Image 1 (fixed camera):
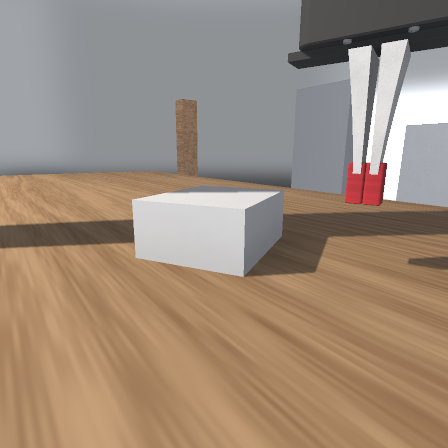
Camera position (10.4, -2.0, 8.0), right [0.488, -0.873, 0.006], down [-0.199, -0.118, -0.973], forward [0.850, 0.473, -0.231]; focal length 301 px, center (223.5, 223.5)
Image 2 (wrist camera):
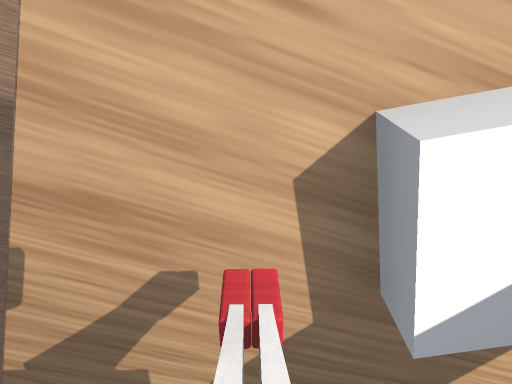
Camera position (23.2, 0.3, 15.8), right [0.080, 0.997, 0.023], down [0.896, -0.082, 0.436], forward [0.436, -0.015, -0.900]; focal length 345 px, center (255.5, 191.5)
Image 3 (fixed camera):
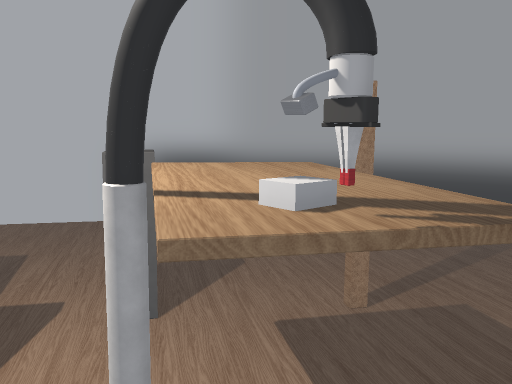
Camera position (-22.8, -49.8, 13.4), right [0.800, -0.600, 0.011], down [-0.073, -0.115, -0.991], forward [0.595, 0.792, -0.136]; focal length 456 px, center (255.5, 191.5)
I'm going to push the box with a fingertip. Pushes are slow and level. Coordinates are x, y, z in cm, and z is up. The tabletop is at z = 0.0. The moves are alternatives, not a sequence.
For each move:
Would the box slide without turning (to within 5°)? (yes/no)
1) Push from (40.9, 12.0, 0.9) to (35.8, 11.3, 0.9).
yes
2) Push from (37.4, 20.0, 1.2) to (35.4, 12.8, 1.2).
no
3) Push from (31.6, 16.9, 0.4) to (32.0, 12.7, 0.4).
yes
